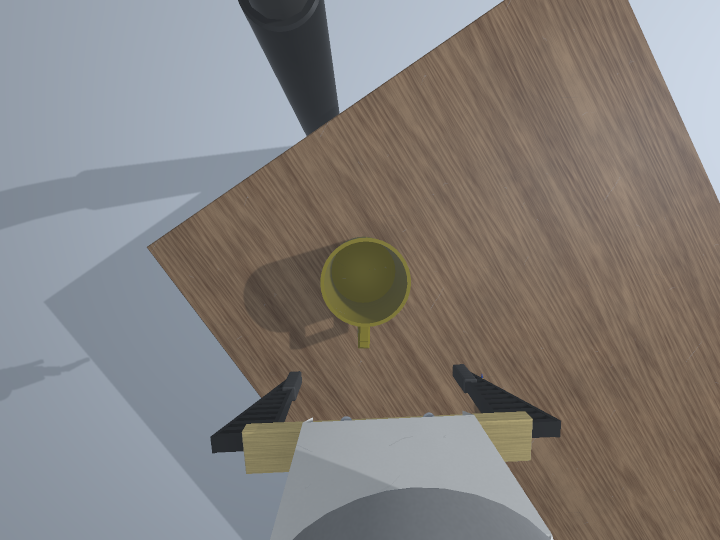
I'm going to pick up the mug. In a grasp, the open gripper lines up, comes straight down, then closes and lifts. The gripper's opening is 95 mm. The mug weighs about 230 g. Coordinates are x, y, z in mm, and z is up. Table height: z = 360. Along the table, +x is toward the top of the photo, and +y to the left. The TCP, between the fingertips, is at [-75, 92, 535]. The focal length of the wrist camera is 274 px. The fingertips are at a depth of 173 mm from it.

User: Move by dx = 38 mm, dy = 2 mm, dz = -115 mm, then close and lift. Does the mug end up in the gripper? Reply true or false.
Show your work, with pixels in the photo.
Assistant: Open fingertips: [320, 283] and [412, 280]
Their height above the table: 60 mm
Way in: clear.
The fingers overlap it by 23 mm from their tips.
Width at the pads: 84 mm
Once gripped, the pads press on it head-on.
Weight: about 230 g
Center of mass: [364, 280], 6 mm horizontally from the middle of where it's gripped
The pads can hold that.
Answer: true
